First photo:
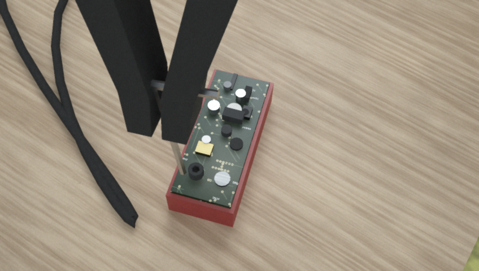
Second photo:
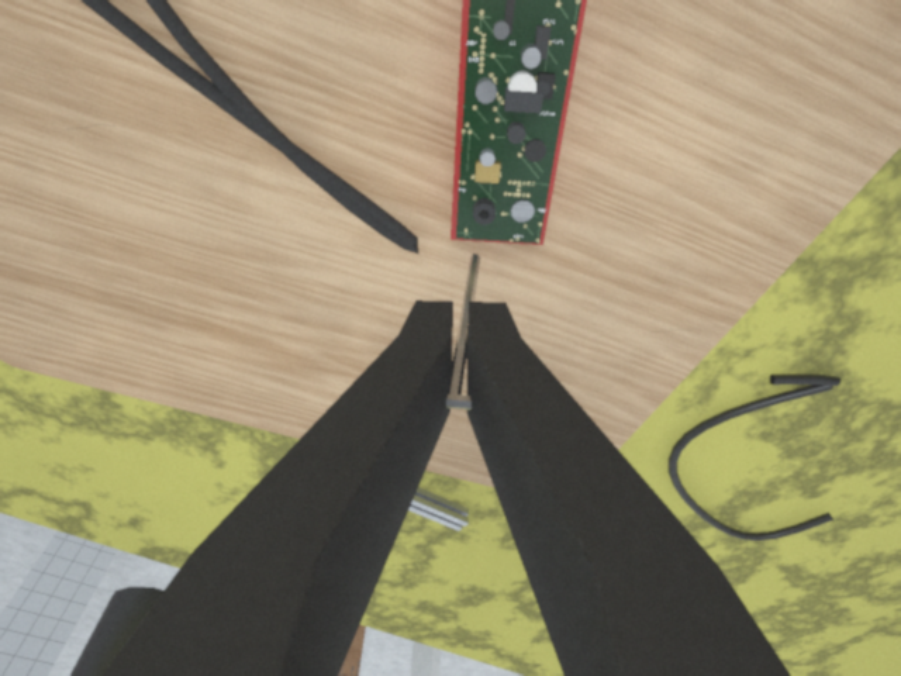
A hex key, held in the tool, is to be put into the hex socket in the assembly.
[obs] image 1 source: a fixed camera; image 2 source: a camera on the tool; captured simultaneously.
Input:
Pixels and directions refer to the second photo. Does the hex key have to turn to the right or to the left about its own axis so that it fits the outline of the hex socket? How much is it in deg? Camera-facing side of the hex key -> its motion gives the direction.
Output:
Unclear from this view: somewhere between 10° left and 27° right. I'd look again from closer, or from another side.
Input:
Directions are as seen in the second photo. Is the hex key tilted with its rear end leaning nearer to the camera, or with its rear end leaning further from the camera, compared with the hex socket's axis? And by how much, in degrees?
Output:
0°
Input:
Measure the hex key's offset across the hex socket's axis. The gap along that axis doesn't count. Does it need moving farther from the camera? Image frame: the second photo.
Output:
No.
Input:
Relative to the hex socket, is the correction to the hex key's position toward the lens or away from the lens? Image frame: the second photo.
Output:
Toward the lens
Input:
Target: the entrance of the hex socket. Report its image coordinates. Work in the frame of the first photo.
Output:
(195, 168)
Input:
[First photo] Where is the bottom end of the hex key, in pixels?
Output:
(183, 172)
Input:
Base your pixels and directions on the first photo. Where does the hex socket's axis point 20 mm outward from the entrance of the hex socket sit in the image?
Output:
(193, 147)
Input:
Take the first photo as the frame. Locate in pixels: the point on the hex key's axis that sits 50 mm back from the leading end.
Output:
(162, 106)
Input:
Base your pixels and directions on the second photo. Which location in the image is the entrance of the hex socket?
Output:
(484, 214)
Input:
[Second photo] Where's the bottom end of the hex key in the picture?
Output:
(475, 257)
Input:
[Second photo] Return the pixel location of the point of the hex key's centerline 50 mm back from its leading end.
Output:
(459, 363)
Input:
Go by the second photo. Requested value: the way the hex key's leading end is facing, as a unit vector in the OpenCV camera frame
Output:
[0.10, -0.62, 0.77]
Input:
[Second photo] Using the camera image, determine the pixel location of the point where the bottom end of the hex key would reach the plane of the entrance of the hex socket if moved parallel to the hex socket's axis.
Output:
(475, 238)
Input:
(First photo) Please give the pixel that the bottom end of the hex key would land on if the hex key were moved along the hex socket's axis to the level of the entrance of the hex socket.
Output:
(185, 184)
